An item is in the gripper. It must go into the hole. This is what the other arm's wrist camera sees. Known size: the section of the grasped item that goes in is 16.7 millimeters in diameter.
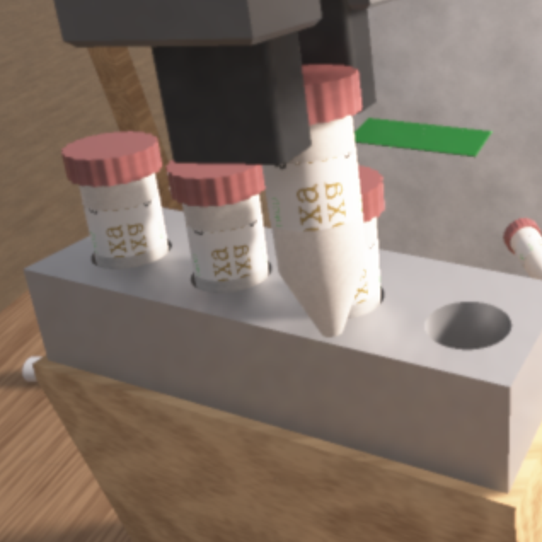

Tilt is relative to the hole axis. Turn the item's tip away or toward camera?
away
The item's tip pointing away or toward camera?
toward
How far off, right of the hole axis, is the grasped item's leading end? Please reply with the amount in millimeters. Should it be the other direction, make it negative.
-28.2
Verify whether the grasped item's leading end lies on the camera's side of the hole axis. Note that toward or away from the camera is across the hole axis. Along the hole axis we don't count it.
Yes
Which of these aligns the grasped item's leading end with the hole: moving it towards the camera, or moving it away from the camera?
Away
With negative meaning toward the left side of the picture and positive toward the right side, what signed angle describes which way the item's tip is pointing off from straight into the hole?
+2°
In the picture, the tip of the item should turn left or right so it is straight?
left
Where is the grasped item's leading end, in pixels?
(331, 331)
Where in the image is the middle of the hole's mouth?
(468, 324)
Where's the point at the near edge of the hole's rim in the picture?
(473, 349)
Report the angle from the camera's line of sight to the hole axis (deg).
57°
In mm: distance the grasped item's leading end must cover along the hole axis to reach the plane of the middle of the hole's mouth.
5.2 mm
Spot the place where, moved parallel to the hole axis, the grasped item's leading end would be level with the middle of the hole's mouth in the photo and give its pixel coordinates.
(333, 353)
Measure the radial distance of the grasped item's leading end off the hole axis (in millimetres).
29.0 mm
